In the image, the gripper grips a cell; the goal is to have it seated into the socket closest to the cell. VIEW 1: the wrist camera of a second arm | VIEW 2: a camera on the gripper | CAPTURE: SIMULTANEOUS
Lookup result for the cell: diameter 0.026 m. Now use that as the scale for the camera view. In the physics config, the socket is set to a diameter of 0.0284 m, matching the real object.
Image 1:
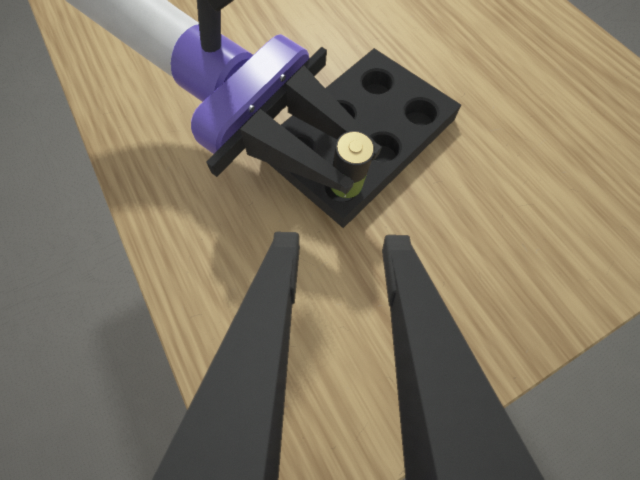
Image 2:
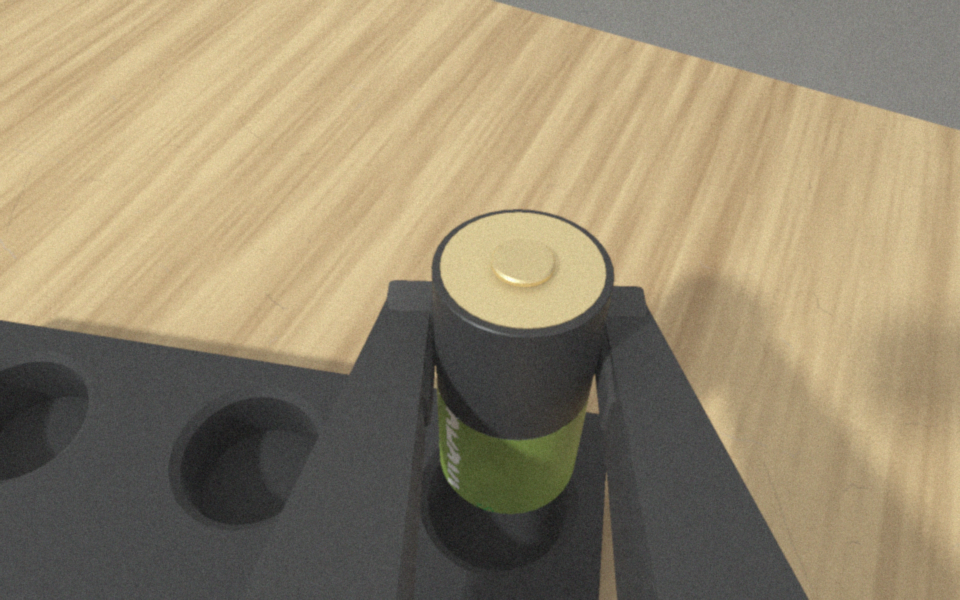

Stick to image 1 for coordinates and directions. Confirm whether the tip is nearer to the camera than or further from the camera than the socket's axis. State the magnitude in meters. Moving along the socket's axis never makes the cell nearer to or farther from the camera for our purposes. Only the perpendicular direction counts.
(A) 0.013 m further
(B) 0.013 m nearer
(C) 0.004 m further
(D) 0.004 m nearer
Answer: D
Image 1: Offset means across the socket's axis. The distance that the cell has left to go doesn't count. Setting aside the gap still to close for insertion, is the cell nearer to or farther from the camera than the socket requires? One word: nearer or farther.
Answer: nearer
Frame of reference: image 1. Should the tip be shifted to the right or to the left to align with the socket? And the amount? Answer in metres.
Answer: 0.004 m left
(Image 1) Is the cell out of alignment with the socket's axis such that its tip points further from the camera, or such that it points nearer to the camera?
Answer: further
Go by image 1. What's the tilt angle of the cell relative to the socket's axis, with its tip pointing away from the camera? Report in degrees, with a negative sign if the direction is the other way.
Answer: 3
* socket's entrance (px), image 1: [341, 185]
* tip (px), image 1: [346, 183]
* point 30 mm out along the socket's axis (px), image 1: [342, 164]
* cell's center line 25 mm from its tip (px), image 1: [350, 166]
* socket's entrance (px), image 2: [498, 495]
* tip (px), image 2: [507, 452]
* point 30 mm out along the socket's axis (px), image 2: [507, 425]
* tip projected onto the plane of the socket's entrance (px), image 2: [504, 472]
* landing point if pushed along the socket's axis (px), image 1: [345, 189]
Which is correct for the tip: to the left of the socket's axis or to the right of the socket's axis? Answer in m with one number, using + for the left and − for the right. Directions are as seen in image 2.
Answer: -0.001
